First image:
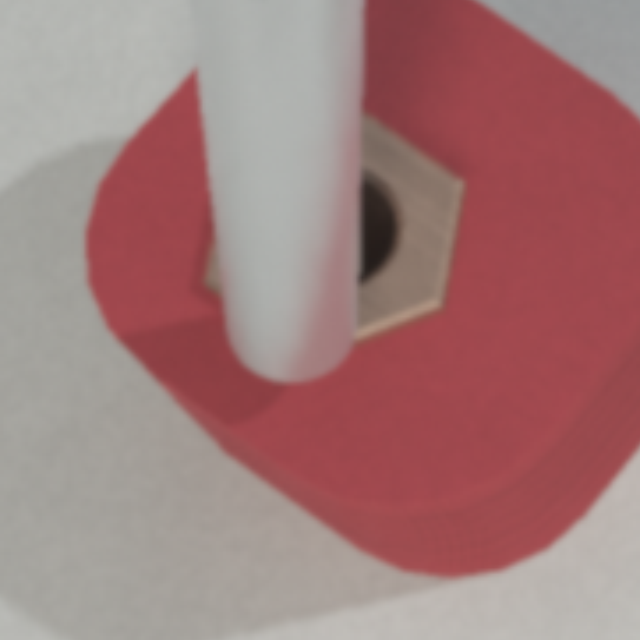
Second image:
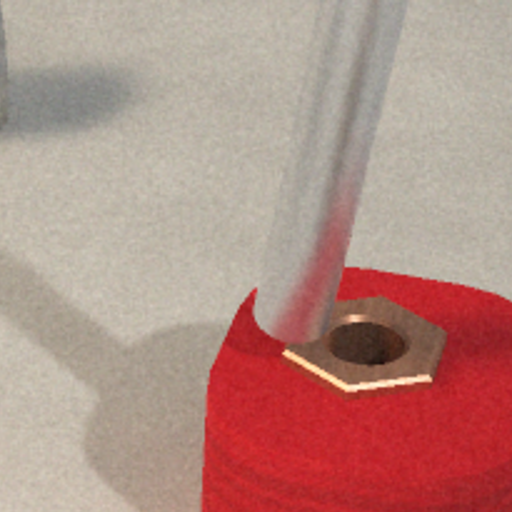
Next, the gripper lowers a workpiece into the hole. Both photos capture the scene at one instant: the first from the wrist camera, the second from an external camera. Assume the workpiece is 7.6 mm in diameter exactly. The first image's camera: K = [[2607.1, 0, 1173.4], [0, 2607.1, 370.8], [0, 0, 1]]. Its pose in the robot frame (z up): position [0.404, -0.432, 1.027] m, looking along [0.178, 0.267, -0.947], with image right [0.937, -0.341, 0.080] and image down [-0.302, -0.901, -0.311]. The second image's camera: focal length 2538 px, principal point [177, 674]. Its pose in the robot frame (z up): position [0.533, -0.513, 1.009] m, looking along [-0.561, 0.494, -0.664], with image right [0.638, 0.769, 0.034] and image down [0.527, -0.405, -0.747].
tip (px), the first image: [292, 323]
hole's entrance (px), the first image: [333, 228]
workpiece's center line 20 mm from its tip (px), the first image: [286, 200]
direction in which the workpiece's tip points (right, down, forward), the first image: [-0.29, 0.32, 0.90]
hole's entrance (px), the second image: [365, 339]
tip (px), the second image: [291, 315]
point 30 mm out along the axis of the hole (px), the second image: [393, 65]
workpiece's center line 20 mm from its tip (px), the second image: [327, 159]
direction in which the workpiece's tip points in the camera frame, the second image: [-0.13, 0.60, 0.79]
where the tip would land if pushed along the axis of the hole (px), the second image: [289, 348]
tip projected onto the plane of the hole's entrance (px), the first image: [306, 343]

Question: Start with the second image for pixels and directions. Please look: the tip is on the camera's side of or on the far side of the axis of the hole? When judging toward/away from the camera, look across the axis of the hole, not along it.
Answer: camera's side

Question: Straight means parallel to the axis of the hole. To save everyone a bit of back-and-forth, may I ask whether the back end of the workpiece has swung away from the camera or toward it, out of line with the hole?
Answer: Toward

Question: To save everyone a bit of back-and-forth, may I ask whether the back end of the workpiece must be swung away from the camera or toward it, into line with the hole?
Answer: Away

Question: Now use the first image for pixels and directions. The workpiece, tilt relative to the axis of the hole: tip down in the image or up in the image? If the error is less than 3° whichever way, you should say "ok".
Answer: ok
